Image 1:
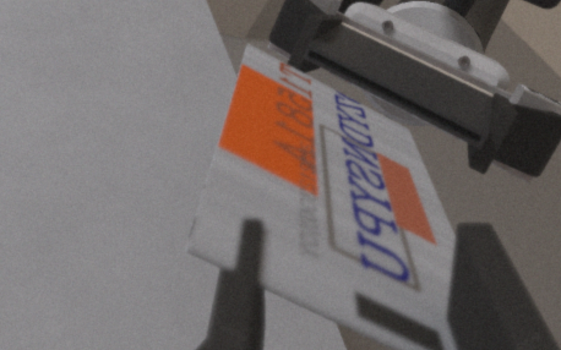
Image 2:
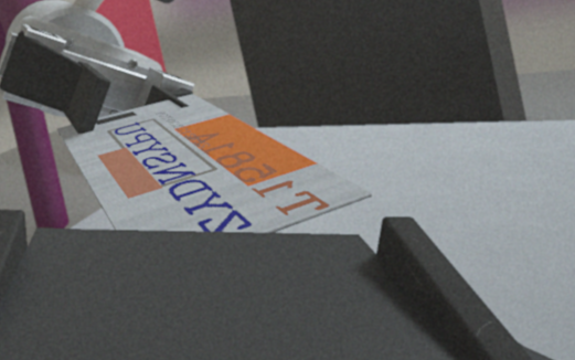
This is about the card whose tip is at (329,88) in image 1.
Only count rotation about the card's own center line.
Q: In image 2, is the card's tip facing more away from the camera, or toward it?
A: toward
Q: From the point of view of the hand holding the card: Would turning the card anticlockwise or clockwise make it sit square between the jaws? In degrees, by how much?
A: anticlockwise, 29.5 degrees
